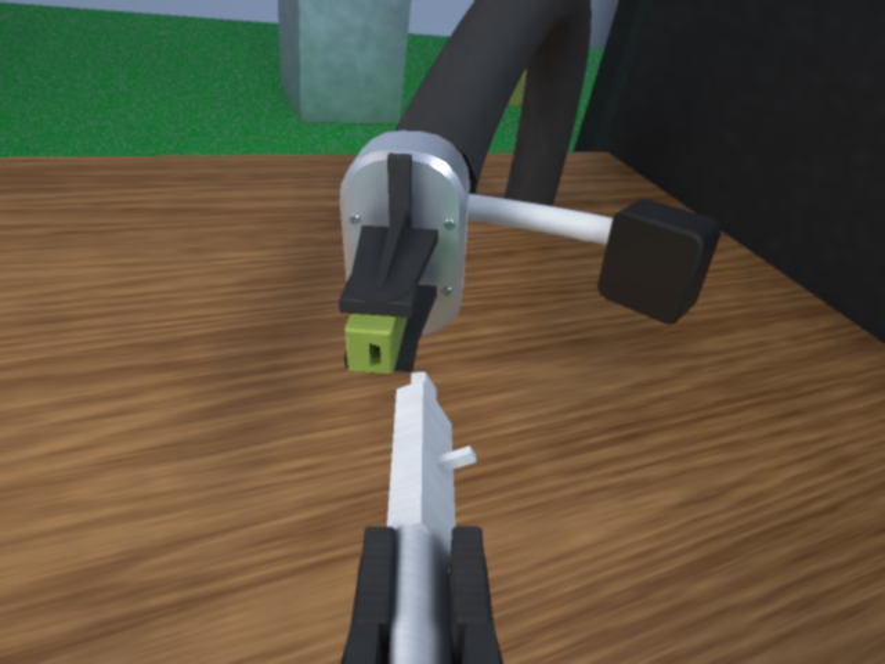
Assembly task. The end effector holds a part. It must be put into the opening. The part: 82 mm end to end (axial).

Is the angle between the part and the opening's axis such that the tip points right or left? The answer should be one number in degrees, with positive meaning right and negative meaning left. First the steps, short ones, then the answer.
Tip at [424, 381]
50 mm back along its center line: [423, 535]
If it were straight, that would be at [400, 528]
The difference has a component of 24.8 px right
At about 4.58 px/mm, that's 24.8 / 4.58 = 5.4 mm
Its back end leans asin(5.4 / 50) = 6° that way, so its tip points left
Answer: -6

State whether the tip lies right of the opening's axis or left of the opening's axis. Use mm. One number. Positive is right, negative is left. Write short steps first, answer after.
Tip at [424, 381], opening at [375, 355]
Gap along the axis ≈ 27.8 mm
Pushed straight in, it lands at [433, 329]
Its miss has a component of 51.0 px right
Scale that way ≈ 2.93 px/mm
Offset = 51.0 / 2.93 = 17.4 mm
Answer: 17.4

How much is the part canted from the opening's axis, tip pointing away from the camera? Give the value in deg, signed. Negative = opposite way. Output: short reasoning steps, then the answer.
Tip at [424, 381]
50 mm back along its center line: [423, 535]
If it were straight, that would be at [400, 528]
The difference has a component of 3.2 px away from the camera
At about 2.88 px/mm, that's 3.2 / 2.88 = 1.1 mm
Its back end leans asin(1.1 / 50) = 1° that way, so its tip points toward the camera
Answer: -1

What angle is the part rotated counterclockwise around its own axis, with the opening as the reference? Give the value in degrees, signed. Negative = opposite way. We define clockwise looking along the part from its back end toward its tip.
26

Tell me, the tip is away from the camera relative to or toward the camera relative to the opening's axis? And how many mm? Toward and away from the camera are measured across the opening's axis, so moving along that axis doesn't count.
Toward, 16.5 mm

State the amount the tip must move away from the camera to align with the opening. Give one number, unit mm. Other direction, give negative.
16.5
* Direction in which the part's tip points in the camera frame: [-0.01, -0.59, 0.81]
